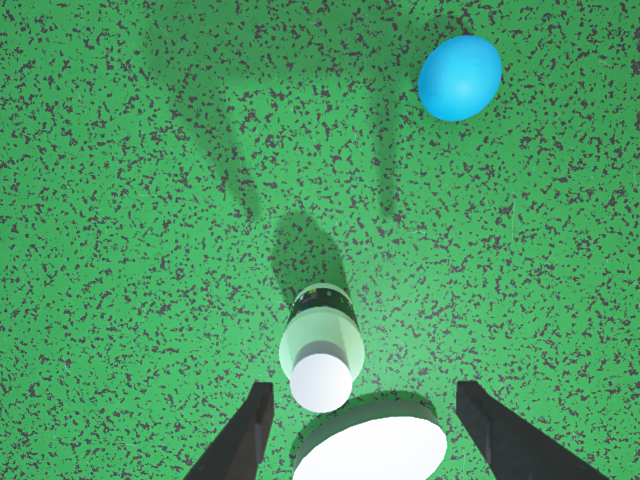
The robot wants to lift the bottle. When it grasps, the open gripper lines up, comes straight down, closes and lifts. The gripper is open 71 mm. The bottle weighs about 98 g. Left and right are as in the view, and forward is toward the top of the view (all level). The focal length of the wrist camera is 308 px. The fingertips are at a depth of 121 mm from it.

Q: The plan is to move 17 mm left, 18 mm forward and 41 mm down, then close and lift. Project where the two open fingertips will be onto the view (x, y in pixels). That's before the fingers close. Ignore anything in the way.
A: (255, 317) and (391, 315)

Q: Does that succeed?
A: No.

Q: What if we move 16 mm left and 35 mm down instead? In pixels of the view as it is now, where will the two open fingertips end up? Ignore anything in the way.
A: (253, 356) and (393, 354)

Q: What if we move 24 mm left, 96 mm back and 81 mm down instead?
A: (261, 458) and (364, 458)

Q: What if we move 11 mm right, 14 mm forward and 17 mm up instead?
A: (298, 391) and (513, 390)
